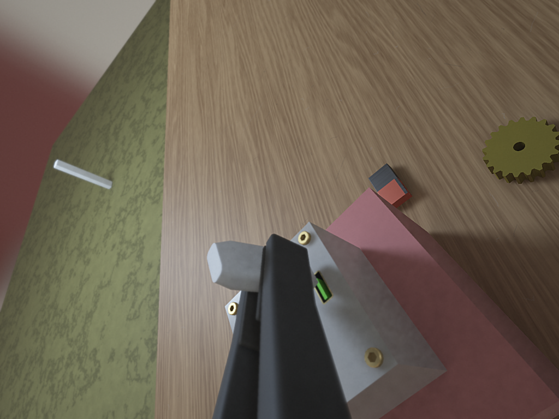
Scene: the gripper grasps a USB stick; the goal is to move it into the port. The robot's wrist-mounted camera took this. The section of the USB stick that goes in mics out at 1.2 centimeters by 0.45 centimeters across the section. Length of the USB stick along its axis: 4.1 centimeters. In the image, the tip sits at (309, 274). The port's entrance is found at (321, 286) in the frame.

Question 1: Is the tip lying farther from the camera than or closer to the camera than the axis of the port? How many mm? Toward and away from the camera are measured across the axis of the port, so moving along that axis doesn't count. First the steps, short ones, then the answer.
Tip at (309, 274), port at (321, 286)
Gap along the axis ≈ 3.8 mm
Pushed straight in, it lands at (315, 276)
Its miss has a component of 8.3 px farther from the camera
Scale that way ≈ 2.01 px/mm
Offset = 8.3 / 2.01 = 4.1 mm
So: farther, 4.1 mm

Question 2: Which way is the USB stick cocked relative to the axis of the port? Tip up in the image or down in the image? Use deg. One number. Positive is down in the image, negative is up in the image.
-10

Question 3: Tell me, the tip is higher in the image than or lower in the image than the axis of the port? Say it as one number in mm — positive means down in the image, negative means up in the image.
-3.0

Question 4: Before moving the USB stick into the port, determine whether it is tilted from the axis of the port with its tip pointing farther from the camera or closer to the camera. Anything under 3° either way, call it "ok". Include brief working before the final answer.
Tip at (309, 274)
30 mm back along its center line: (242, 265)
If it were straight, that would be at (254, 254)
The difference has a component of 9.2 px farther from the camera
At about 1.87 px/mm, that's 9.2 / 1.87 = 4.9 mm
Its tail end leans asin(4.9 / 30) = 9° that way, so its tip points closer to the camera
So: closer

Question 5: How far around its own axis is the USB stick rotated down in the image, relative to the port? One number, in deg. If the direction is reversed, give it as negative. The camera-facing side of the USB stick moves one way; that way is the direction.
-1

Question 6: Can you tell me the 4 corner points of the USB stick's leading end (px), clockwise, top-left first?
(306, 259), (319, 282), (312, 290), (301, 267)

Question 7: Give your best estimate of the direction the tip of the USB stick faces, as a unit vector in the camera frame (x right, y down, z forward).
[0.81, 0.20, 0.54]
